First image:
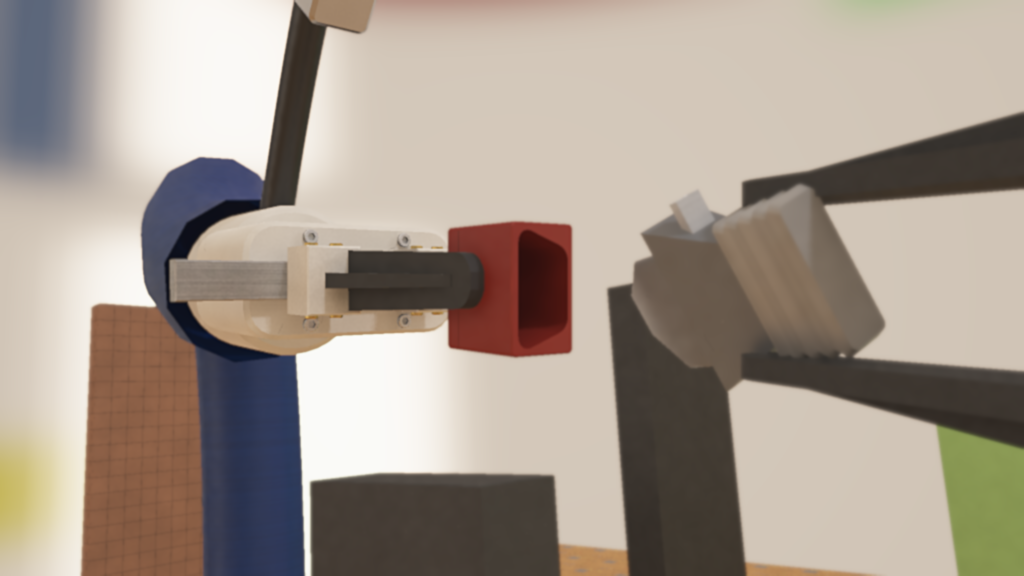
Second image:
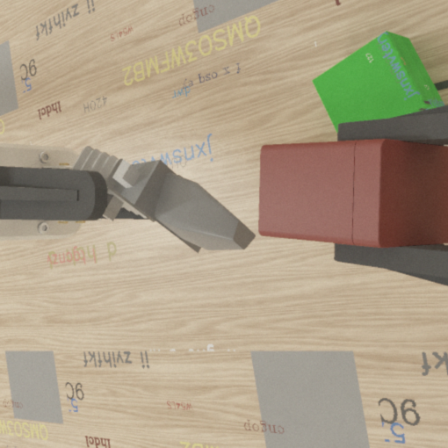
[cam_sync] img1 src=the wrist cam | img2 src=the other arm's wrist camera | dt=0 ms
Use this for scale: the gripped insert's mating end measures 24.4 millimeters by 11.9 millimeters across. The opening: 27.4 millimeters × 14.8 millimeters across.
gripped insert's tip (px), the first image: x=650, y=309
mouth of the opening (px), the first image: x=543, y=289
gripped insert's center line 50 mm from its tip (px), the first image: x=817, y=272
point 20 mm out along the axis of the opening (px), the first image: x=603, y=290
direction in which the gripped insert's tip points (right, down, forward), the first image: [-0.35, 0.14, 0.92]
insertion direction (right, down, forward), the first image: [-0.60, -0.01, 0.80]
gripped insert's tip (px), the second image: x=243, y=236
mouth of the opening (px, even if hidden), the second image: x=307, y=191
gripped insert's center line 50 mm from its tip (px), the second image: x=109, y=179
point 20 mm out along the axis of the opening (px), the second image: x=239, y=189
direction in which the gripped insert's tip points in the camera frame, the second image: [0.70, 0.30, -0.65]
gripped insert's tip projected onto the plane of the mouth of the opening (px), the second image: x=318, y=244
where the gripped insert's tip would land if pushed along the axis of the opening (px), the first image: x=580, y=307
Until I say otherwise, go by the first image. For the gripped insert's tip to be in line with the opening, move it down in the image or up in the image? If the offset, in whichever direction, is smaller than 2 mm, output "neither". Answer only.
up
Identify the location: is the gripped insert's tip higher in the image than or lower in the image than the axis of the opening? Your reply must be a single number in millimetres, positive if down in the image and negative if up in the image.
4
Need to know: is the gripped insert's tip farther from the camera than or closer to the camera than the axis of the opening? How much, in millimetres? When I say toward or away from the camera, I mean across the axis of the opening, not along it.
farther, 12 mm
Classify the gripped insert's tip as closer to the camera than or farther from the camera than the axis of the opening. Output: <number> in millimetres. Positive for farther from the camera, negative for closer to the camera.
12
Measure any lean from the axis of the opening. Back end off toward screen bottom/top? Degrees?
Toward screen top, 8.2°
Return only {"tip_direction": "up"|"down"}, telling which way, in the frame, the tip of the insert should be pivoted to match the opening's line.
{"tip_direction": "up"}
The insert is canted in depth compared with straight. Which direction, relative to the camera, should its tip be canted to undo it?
Toward the camera
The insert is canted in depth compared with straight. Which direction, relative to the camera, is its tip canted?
Away from the camera
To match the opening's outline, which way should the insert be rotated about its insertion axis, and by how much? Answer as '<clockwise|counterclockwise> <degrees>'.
clockwise 26.8
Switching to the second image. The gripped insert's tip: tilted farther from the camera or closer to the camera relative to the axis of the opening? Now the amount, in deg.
farther, 10.0°
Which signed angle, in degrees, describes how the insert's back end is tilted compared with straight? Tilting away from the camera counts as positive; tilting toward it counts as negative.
-10.0°
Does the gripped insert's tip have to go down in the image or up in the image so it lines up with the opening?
up
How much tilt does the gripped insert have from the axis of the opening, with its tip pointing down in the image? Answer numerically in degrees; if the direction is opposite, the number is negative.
15.3
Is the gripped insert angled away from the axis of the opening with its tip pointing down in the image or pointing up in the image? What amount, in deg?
down, 15.3°
